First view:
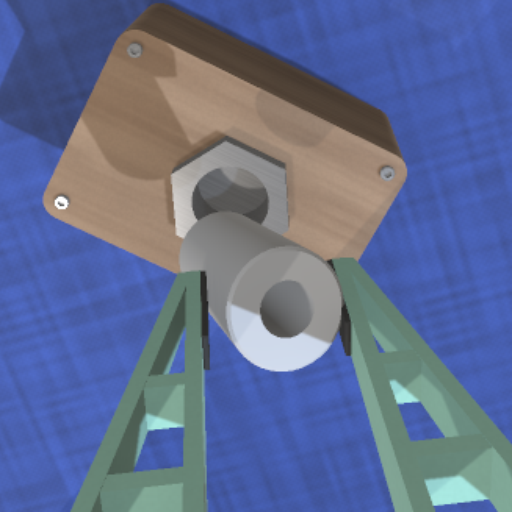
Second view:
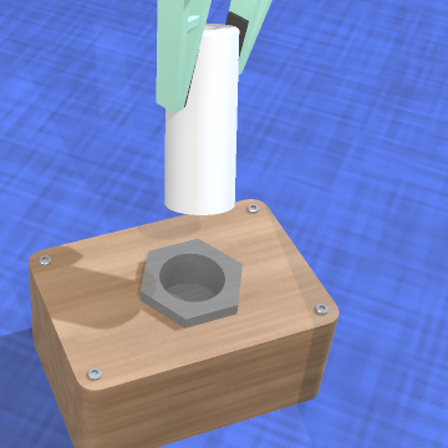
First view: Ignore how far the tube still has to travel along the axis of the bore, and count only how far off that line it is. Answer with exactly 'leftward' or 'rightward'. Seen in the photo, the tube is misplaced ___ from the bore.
rightward
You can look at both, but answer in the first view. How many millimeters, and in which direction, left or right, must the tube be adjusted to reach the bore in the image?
0.7 mm, left
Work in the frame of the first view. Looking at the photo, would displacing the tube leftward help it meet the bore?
Yes
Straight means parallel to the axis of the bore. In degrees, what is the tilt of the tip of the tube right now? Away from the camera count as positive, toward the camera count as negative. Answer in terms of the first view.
+21°
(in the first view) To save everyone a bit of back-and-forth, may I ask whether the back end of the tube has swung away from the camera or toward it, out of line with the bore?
Toward
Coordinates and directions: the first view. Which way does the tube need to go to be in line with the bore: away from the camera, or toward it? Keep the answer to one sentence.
It needs to go away from the camera.
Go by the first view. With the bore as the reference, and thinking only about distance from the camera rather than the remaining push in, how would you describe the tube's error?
Closer to the camera than the target
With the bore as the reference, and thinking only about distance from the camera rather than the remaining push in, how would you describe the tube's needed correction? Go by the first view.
Further from the camera
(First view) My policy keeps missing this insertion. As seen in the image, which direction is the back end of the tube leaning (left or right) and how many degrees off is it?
Right, 13 degrees
